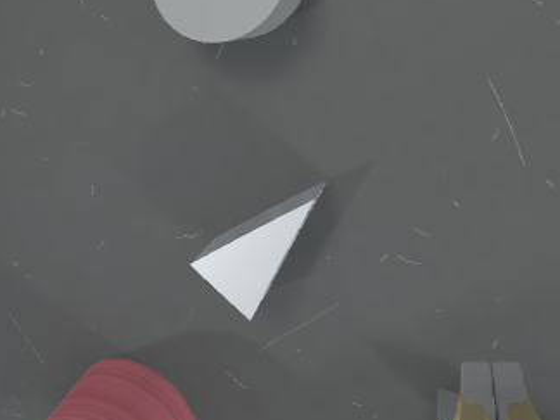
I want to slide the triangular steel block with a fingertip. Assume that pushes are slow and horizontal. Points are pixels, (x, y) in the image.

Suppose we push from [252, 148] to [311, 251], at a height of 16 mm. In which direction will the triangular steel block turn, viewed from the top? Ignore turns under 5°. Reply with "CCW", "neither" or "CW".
CW
